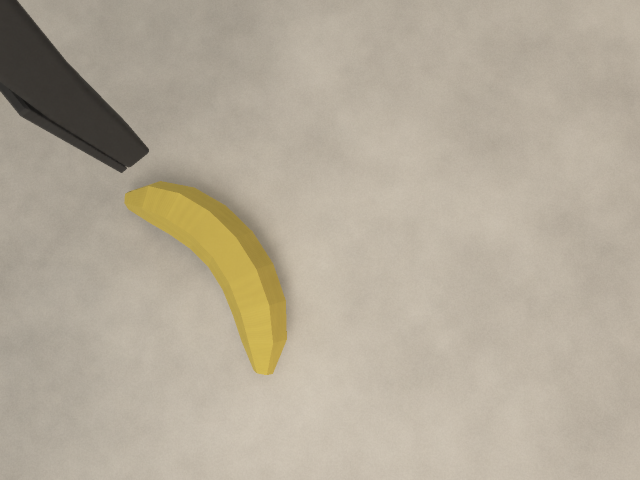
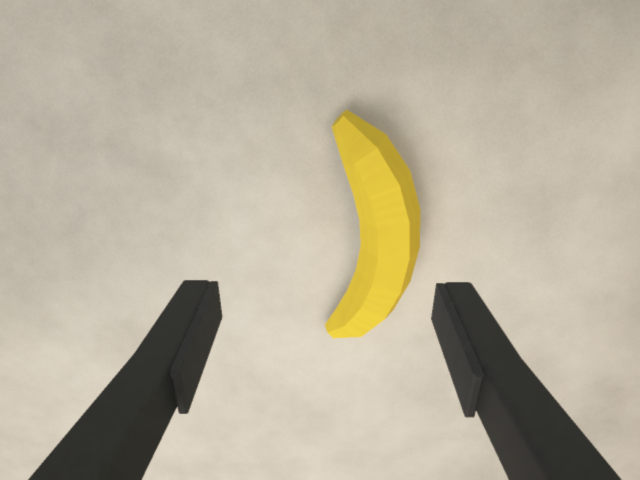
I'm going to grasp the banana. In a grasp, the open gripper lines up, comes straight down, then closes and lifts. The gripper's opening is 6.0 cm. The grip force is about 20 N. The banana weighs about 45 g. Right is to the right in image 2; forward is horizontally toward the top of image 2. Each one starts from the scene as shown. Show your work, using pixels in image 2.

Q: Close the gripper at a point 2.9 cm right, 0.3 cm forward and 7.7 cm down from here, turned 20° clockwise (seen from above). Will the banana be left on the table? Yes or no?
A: Open fingertips: (327, 172) and (453, 216)
Their height above the table: 1.4 cm
Way in: clear.
The fingers overlap it by 1.0 cm from their tips.
They meet a corner or a slope.
That's too steep for friction to hold.
Answer: Yes

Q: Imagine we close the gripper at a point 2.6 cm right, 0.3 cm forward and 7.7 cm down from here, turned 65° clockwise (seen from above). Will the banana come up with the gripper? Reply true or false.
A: Open fingertips: (360, 132) and (410, 249)
Their height above the table: 1.4 cm
Way in: a finger hits the banana at (408, 262).
Answer: false
